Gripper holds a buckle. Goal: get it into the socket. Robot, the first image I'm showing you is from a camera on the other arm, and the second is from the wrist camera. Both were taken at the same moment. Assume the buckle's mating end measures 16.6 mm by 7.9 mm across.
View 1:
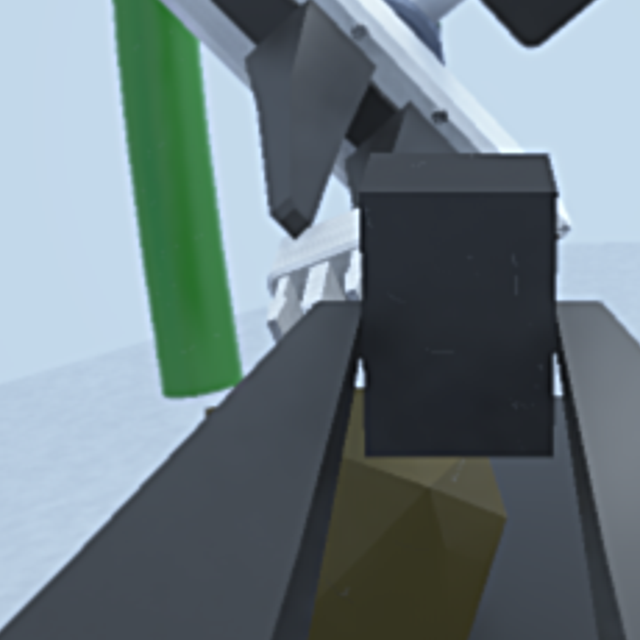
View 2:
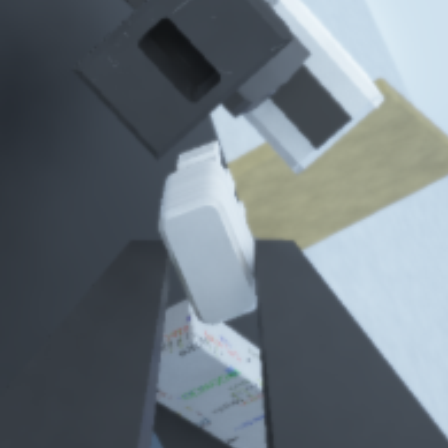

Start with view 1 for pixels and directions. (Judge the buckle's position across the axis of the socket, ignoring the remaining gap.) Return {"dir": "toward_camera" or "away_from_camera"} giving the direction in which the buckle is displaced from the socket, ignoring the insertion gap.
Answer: {"dir": "away_from_camera"}
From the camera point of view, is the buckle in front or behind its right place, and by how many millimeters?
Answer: Behind, 14.3 mm
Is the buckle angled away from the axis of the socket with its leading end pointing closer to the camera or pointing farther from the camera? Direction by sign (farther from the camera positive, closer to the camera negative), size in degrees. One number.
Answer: -1
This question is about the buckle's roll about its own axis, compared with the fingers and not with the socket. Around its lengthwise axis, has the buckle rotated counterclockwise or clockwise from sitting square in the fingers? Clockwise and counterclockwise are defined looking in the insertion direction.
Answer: counterclockwise
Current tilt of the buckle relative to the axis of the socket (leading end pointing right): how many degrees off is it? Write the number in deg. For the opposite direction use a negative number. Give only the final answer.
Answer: 3
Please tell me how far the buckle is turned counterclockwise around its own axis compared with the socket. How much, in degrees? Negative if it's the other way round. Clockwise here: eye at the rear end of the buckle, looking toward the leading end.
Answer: -21
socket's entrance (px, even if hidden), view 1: [457, 278]
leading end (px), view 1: [320, 327]
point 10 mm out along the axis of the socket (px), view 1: [458, 254]
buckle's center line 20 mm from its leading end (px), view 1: [329, 280]
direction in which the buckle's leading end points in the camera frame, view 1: [0.05, 0.22, -0.97]
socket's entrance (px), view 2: [179, 60]
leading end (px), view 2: [212, 181]
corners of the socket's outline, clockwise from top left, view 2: [134, 43], [165, 14], [224, 78], [192, 106]
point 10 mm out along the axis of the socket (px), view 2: [175, 69]
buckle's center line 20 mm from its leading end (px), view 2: [210, 219]
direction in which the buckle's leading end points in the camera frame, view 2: [0.00, -0.20, 0.98]
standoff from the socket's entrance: 6.2 mm
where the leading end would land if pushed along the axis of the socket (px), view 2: [213, 172]
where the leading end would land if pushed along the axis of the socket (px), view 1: [314, 344]
